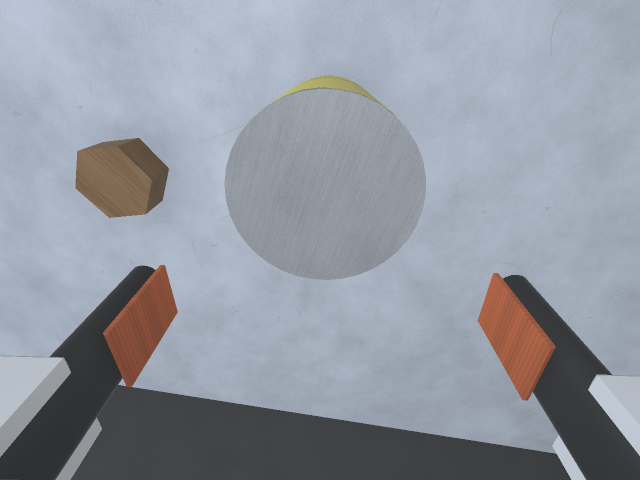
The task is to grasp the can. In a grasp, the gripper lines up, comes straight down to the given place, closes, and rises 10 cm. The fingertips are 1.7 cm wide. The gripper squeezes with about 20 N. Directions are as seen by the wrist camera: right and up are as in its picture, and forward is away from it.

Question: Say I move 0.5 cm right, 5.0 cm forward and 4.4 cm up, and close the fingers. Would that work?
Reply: Yes
